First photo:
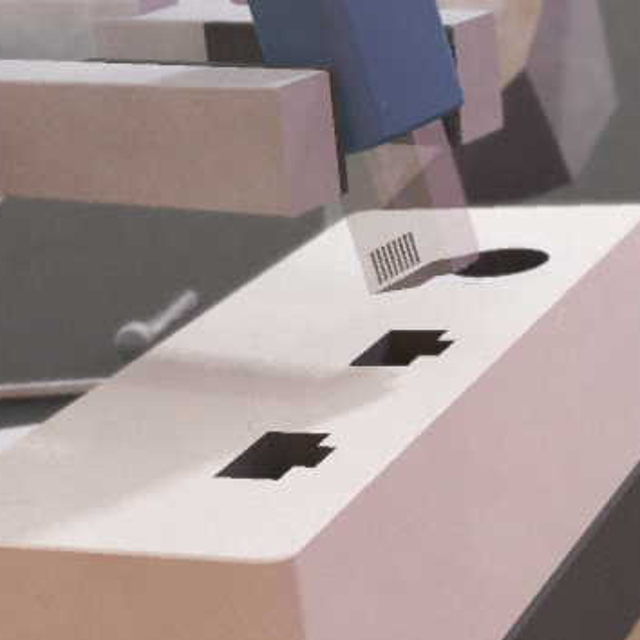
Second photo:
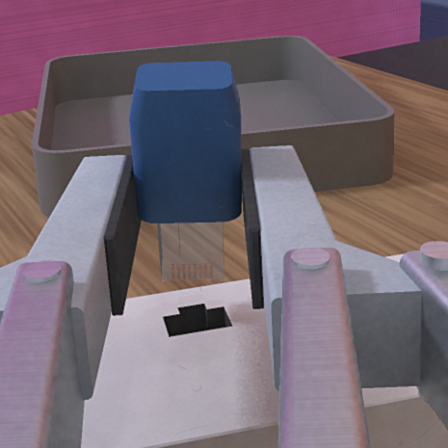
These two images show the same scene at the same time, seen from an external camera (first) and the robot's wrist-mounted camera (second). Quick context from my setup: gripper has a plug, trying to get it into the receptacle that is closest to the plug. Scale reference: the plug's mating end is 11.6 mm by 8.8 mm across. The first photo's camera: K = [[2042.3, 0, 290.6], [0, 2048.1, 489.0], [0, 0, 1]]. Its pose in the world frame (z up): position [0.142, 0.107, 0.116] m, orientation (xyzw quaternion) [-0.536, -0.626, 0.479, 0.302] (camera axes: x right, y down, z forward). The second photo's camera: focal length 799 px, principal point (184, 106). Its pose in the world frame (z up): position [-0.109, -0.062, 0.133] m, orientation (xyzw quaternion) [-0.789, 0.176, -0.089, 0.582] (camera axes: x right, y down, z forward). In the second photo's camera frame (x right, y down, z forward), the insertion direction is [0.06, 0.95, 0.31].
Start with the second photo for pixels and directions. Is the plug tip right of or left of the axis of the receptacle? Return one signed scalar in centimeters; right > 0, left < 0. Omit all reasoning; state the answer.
-0.01
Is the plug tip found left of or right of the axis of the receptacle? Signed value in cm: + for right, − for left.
-0.01
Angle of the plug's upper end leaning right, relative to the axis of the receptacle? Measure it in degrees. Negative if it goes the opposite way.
1
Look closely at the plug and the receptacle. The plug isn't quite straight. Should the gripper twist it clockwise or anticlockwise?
anticlockwise
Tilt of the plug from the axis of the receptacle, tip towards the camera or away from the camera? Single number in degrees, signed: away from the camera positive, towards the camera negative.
12
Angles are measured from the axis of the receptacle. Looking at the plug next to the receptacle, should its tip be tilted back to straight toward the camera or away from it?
Its tip should be tilted back toward the camera.
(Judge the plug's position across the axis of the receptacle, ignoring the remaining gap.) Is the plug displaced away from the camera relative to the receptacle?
Yes
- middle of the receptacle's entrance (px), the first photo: (398, 347)
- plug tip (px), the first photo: (425, 273)
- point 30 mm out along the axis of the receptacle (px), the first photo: (364, 68)
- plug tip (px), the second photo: (192, 268)
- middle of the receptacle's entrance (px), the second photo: (197, 321)
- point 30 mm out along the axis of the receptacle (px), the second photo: (186, 171)
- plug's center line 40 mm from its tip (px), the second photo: (183, 80)
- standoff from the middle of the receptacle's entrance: 0.84 cm
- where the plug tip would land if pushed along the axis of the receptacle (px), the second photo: (195, 308)
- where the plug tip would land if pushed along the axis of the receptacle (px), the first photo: (434, 350)
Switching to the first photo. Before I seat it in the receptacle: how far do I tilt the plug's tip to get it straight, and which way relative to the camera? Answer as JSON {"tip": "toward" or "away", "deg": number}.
{"tip": "away", "deg": 6}
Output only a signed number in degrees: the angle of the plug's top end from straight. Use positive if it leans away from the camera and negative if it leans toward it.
6
